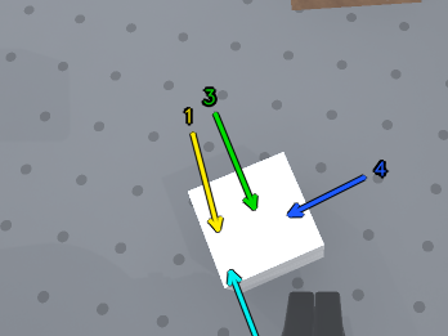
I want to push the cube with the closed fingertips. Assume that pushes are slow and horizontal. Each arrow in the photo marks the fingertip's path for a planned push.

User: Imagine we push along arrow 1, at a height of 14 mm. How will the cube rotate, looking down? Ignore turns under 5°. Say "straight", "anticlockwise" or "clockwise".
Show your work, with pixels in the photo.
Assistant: The push goes from (192, 134) to (218, 229).
In the photo, it goes mostly down.
The center of mass is at (261, 226).
The push's line passes left of the center of mass.
Pushing down, left of the center of mass, turns it counterclockwise.
Answer: anticlockwise
